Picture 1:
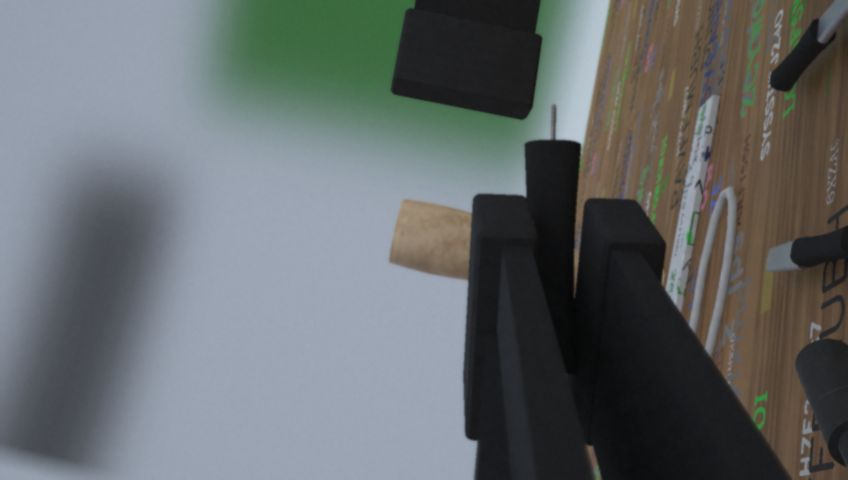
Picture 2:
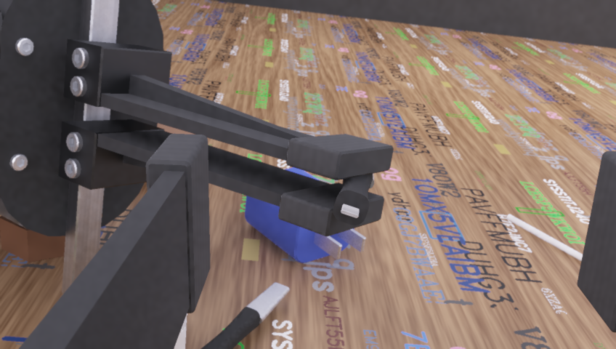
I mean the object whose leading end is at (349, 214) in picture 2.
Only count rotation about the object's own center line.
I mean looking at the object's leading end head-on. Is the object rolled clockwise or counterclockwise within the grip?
Clockwise

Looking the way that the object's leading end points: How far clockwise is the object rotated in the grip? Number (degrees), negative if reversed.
-8.6
